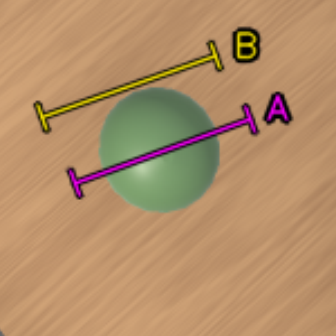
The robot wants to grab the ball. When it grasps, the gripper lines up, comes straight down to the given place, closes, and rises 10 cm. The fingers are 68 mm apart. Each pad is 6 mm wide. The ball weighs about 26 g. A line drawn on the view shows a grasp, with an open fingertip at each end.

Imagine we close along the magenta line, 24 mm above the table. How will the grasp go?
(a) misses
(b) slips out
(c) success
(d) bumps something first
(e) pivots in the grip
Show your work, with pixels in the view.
Open fingertips: (75, 183) and (250, 119)
Way in: clear.
The fingers overlap it by 20 mm from their tips.
Width at the pads: 43 mm
Once gripped, the pads press on it about 10° from head-on.
Weight: about 26 g
Center of mass: (158, 148), 1 mm horizontally from the middle of where it's gripped
The pads can hold that.
Answer: c
